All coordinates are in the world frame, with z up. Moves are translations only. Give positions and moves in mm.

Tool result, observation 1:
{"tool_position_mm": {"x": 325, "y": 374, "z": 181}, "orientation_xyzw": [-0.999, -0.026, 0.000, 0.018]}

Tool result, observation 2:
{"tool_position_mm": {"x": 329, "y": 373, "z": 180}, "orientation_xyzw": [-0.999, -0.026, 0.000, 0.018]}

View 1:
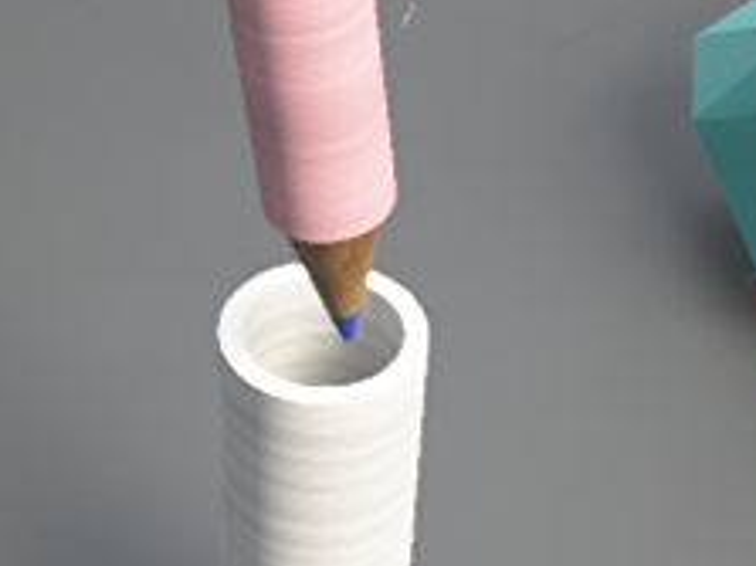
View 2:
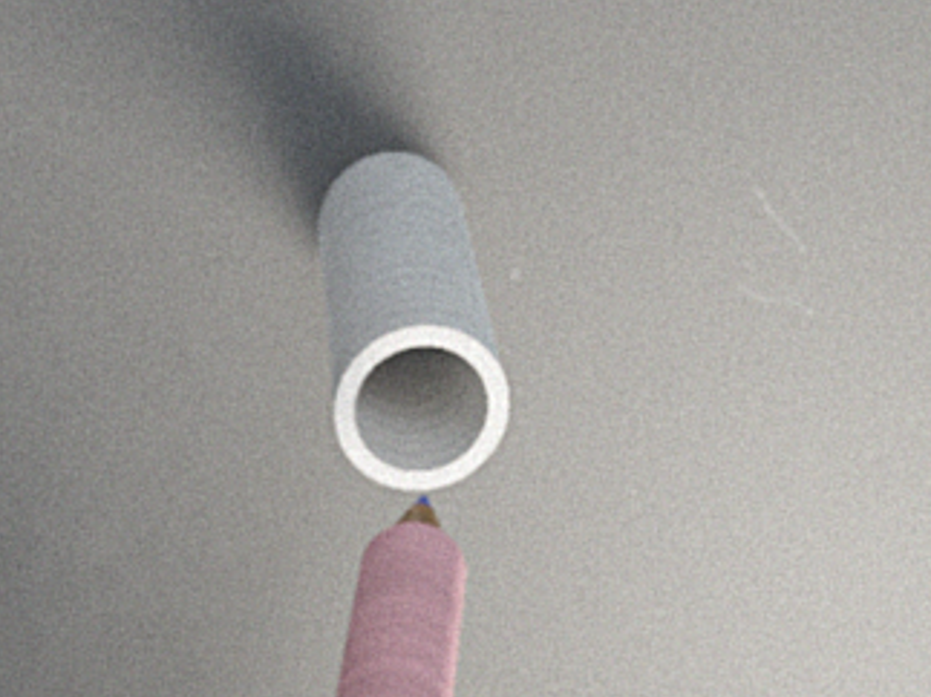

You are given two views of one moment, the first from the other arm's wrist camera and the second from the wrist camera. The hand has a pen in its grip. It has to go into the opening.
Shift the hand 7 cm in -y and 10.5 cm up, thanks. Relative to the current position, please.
{"x": 0, "y": -70, "z": 105}
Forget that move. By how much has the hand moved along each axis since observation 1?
{"x": 4, "y": -1, "z": -1}
